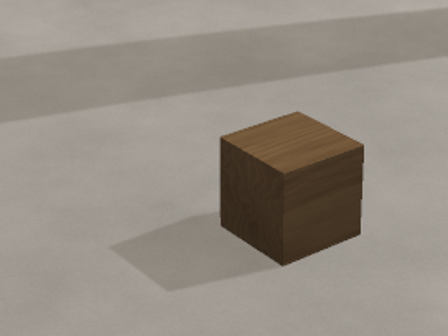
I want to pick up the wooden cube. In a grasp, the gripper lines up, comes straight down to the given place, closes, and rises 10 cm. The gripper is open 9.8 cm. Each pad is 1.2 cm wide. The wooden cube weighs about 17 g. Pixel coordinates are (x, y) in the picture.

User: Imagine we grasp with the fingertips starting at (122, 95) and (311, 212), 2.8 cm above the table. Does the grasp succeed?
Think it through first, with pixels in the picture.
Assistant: Way in: clear.
The fingers overlap it by 0.3 cm from their tips.
They meet a corner or a slope.
That's too steep for friction to hold.
Answer: No.
